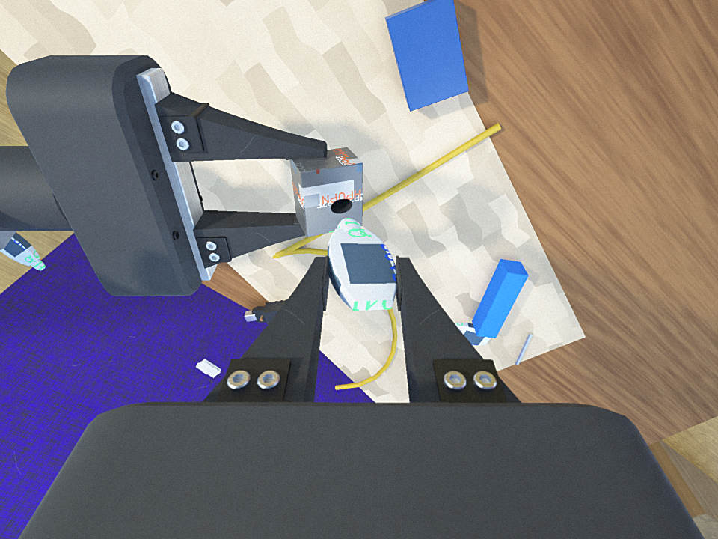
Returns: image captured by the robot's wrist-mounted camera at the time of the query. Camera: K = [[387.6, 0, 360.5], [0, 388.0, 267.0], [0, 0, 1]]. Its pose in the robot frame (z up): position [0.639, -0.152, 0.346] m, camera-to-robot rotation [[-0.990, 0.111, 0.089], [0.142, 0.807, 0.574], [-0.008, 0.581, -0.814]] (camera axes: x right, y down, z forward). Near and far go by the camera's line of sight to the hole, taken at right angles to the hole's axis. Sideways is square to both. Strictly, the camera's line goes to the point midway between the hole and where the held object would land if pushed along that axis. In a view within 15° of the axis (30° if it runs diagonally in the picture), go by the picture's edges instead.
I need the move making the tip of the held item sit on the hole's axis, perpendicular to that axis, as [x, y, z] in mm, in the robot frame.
[-2.0, -0.6, -0.7]
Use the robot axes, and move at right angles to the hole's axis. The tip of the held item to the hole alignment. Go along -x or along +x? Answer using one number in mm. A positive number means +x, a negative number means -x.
-2.0
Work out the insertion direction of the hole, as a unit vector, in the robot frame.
[0.36, -0.09, -0.93]
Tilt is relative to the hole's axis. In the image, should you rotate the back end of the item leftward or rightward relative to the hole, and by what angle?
Rightward, 10°
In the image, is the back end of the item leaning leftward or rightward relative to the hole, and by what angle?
Leftward, 10°
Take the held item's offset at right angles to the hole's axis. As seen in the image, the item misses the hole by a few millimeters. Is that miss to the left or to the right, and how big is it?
To the left, 2.2 mm
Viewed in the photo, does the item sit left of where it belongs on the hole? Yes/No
Yes
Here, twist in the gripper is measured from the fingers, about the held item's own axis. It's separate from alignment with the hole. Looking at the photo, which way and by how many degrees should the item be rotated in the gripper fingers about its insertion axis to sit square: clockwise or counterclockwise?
counterclockwise, 8°
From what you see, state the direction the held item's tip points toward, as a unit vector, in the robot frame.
[0.18, -0.08, -0.98]
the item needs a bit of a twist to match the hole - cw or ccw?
ccw
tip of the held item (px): [347, 222]
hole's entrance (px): [341, 206]
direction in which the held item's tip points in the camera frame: [-0.18, -0.61, 0.77]
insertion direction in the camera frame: [-0.37, -0.57, 0.74]
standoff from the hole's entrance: 15.1 mm
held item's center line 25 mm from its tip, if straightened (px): [366, 248]
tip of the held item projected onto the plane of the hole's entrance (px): [338, 208]
